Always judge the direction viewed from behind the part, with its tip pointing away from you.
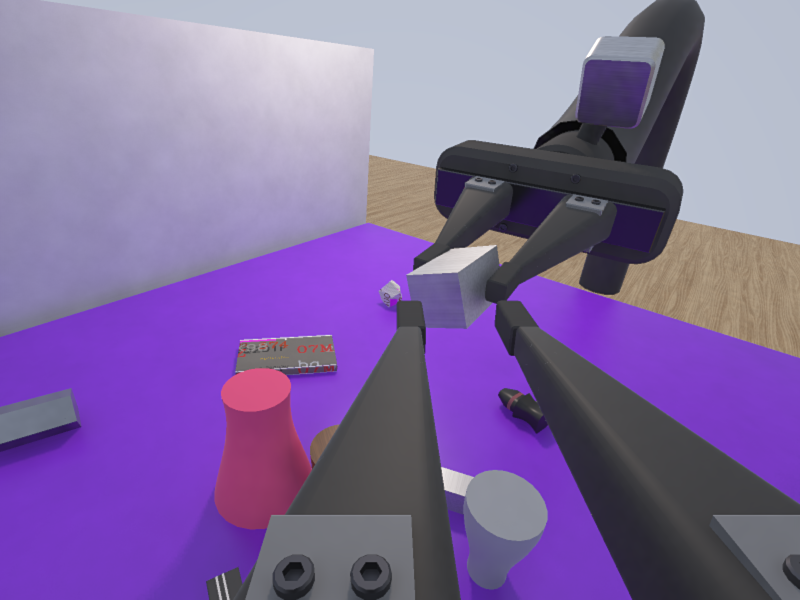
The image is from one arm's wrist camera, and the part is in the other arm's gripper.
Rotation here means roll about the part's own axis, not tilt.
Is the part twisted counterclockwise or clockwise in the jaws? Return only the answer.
Clockwise

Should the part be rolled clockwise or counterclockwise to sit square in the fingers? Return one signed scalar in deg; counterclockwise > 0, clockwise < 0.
19
